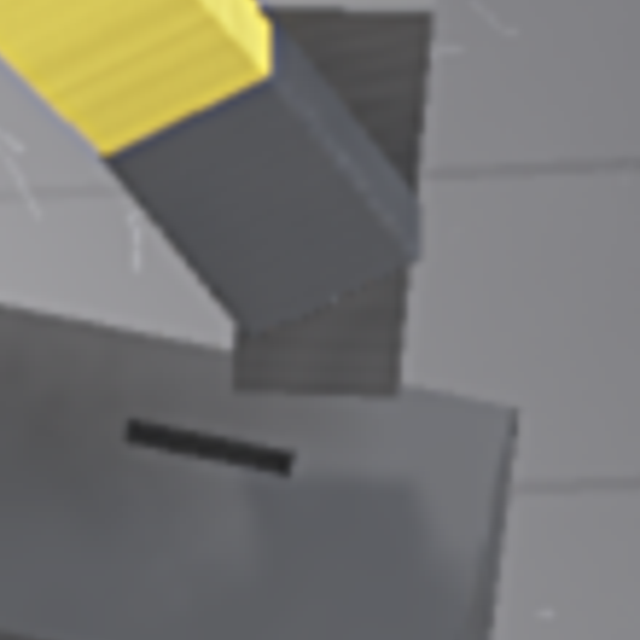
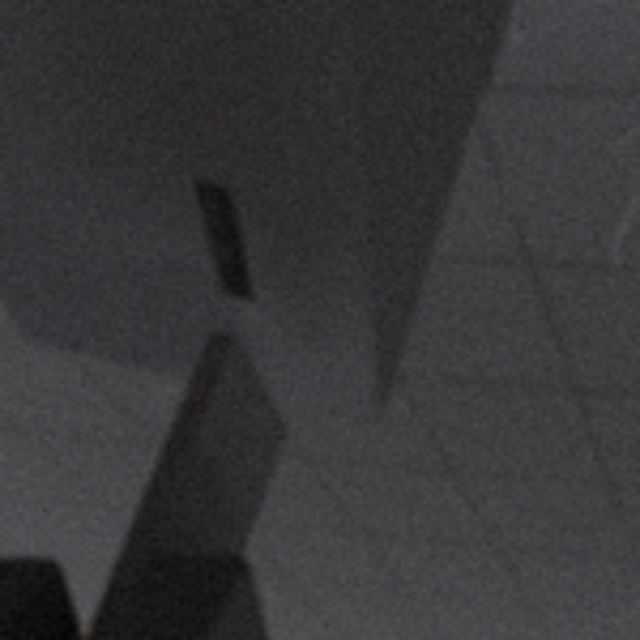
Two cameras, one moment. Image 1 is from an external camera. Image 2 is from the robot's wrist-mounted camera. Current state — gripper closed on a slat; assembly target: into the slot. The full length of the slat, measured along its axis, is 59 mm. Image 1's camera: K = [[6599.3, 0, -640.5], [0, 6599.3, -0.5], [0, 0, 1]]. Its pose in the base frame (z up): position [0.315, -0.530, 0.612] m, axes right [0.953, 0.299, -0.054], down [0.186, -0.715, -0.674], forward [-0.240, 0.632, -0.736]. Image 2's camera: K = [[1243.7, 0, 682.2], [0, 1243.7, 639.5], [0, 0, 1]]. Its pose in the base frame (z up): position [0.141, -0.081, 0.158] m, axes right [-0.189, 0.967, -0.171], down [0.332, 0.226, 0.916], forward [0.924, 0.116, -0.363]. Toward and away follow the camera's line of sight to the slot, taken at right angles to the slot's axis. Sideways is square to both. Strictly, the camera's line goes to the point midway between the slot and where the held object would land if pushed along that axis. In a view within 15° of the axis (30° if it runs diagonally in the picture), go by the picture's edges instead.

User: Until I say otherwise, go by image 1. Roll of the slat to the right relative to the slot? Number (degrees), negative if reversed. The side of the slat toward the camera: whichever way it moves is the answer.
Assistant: +12
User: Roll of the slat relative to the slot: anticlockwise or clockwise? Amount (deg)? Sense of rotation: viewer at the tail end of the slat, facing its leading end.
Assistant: Anticlockwise, 12 degrees
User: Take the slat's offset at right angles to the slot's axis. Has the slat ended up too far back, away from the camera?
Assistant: Yes
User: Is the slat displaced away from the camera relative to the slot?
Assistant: Yes
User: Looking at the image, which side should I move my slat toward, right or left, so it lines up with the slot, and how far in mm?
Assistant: Left, 10.1 mm
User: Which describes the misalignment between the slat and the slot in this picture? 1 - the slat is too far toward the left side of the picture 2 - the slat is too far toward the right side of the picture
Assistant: 2
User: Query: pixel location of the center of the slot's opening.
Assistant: (208, 447)
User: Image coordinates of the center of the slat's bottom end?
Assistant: (314, 386)
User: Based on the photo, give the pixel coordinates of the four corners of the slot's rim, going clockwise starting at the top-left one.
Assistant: (127, 417), (296, 452), (289, 476), (120, 442)
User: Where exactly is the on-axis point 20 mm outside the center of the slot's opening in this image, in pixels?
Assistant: (216, 320)
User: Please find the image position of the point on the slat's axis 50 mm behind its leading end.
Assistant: (339, 61)
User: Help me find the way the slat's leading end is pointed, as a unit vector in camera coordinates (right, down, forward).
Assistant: [0.06, 0.65, 0.75]
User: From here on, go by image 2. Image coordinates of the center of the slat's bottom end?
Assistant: (253, 381)
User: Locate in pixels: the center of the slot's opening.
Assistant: (225, 244)
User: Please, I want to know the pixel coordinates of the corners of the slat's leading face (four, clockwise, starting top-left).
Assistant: (211, 329), (236, 333), (290, 428), (267, 424)
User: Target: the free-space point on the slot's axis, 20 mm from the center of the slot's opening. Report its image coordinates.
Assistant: (156, 425)
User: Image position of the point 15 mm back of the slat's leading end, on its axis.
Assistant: (202, 513)
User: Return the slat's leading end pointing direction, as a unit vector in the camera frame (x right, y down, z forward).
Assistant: [0.20, -0.91, 0.37]
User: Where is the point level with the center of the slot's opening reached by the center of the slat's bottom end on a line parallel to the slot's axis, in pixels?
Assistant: (277, 313)
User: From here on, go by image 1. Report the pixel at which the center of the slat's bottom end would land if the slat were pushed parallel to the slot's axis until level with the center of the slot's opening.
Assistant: (310, 438)
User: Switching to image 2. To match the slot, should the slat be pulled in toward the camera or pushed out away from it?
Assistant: Pulled in
